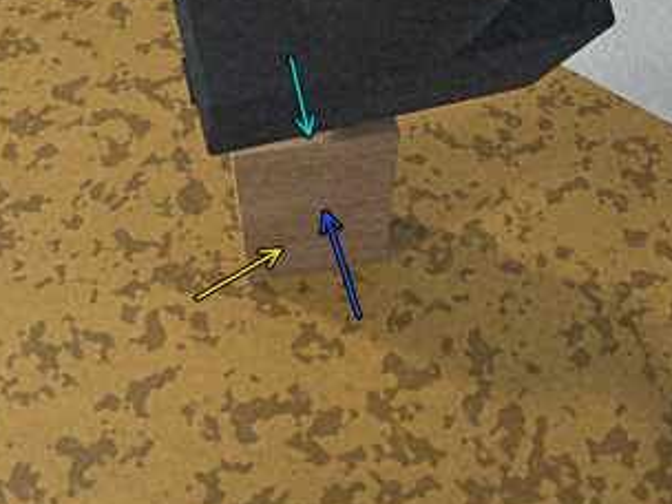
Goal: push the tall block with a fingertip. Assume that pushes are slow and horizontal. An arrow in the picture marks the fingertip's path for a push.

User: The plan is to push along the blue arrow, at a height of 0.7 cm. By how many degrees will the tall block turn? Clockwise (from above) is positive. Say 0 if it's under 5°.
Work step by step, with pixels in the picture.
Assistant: The push goes from [359, 316] to [325, 213].
In the picture, it goes mostly up.
The center of mass is at [310, 183]. Projected to the push's height, it's at [311, 234].
The push's line passes right of the center of mass.
Pushing up, right of the center of mass, turns it counterclockwise.
Answer: -29
